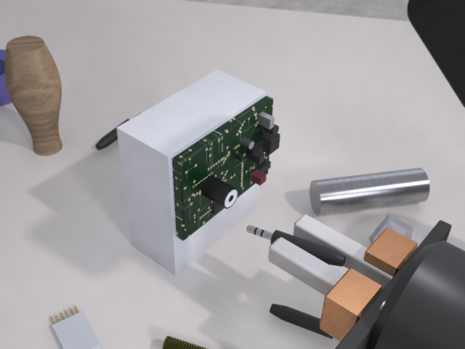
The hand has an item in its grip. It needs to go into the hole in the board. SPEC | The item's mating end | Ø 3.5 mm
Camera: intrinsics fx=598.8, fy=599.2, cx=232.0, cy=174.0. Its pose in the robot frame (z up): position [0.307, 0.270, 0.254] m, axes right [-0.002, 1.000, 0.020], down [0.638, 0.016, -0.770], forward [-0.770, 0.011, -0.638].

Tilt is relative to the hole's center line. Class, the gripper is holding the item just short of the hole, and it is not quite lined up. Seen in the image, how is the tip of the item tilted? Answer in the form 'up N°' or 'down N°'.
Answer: down 11°
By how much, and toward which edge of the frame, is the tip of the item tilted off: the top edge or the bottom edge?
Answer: 11° toward the bottom edge
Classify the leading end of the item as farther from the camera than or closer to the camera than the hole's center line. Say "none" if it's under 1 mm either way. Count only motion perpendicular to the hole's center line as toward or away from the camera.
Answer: Closer
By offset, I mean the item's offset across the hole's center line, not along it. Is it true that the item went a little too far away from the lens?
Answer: No
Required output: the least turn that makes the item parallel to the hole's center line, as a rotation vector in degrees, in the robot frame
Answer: [-4, 3, -10]
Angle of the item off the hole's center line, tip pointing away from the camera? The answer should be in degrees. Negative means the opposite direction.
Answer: -3
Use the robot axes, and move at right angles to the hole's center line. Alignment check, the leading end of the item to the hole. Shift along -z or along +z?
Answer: +z
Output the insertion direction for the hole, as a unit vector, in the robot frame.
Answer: [-0.64, -0.77, 0.00]
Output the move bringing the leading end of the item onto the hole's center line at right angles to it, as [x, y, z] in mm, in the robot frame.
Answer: [-7.2, 5.9, 1.9]
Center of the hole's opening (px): [230, 198]
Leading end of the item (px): [247, 228]
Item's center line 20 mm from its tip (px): [286, 241]
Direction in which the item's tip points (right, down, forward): [-0.87, -0.27, 0.42]
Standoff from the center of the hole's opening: 18.1 mm
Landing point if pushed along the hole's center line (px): [218, 211]
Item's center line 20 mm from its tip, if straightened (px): [281, 248]
